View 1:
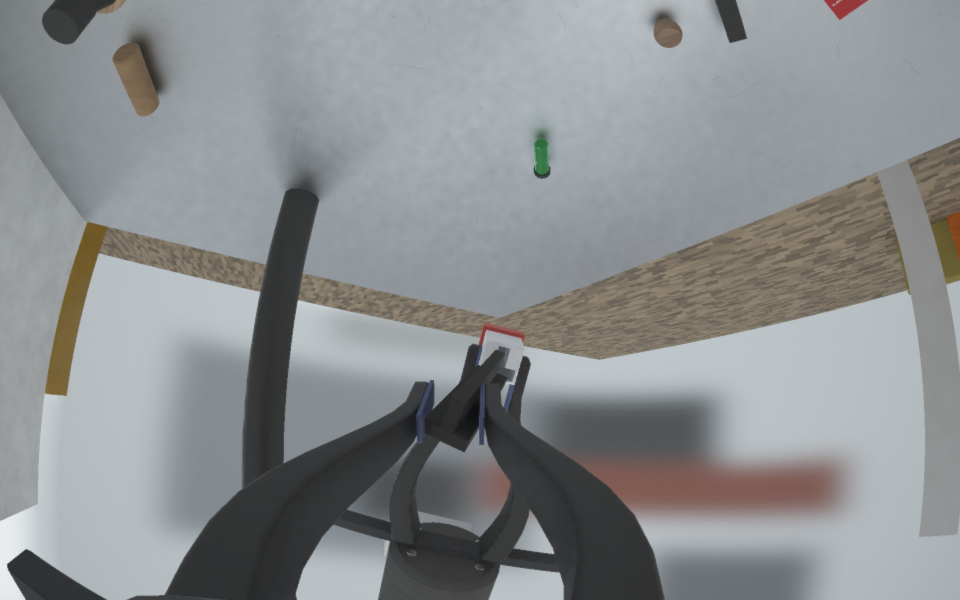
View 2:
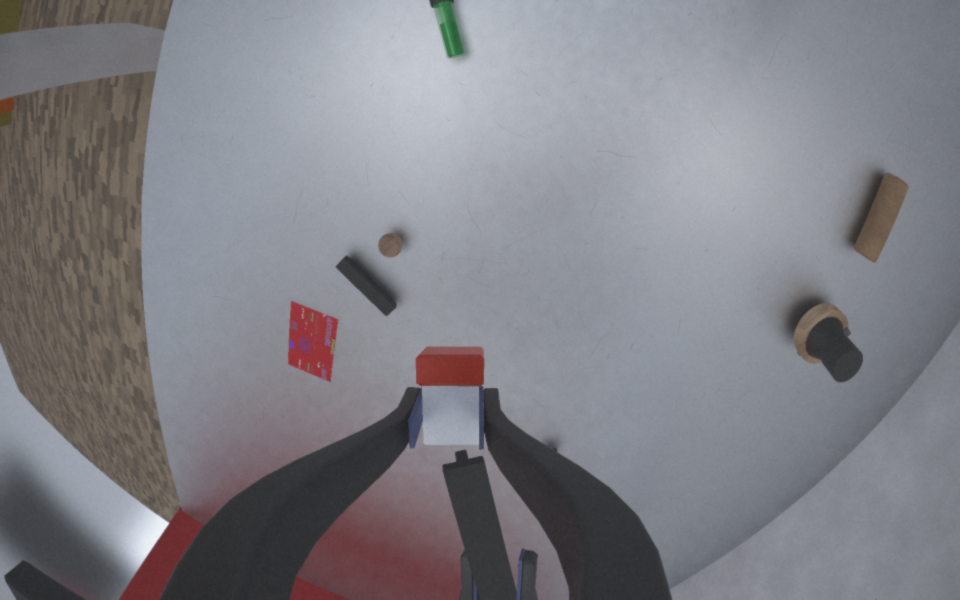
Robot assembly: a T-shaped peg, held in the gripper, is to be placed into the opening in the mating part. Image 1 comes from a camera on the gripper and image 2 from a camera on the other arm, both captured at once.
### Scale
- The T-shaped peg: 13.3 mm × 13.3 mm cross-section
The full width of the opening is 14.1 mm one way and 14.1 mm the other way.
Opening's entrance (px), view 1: (500,362)
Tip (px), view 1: (494,365)
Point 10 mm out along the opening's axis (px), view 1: (501,370)
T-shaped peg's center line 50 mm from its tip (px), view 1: (462,406)
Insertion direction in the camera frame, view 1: [0.02, -0.15, 0.99]
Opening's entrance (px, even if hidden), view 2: (452,436)
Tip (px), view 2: (461,457)
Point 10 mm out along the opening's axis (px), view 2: (453,464)
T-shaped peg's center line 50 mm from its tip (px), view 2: (492,574)
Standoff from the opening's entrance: 7 mm
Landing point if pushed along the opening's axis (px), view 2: (461,435)
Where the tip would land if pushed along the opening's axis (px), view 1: (494,360)
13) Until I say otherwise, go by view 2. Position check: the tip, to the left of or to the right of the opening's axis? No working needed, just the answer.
Right
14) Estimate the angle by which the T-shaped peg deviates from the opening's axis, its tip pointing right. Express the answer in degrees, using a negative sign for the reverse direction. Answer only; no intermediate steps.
-12
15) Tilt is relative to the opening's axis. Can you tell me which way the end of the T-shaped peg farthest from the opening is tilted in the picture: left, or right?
Right
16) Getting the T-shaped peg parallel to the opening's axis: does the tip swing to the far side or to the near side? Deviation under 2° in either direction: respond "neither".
neither
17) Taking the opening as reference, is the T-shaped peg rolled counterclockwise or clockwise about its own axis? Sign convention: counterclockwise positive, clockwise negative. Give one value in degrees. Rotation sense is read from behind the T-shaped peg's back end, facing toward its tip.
-7
